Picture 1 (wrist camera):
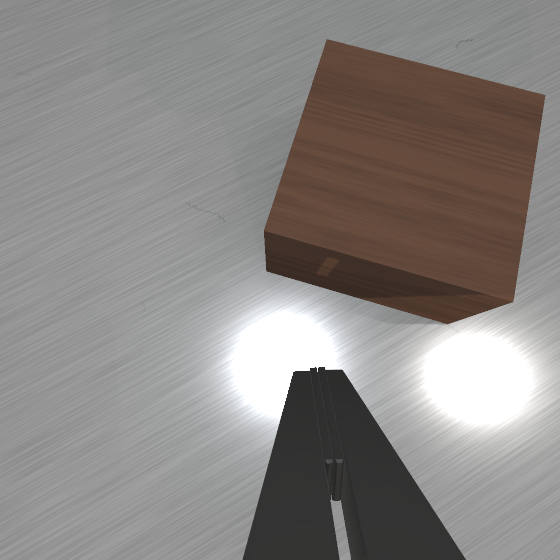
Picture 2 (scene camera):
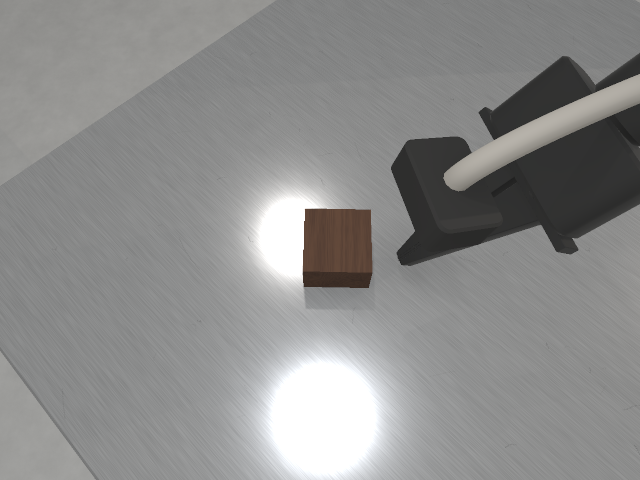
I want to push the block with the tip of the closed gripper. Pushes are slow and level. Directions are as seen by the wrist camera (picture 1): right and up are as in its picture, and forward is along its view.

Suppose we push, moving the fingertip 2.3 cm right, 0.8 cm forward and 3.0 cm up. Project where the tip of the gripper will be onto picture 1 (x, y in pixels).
[404, 255]

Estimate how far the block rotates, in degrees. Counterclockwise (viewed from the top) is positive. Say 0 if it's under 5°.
19
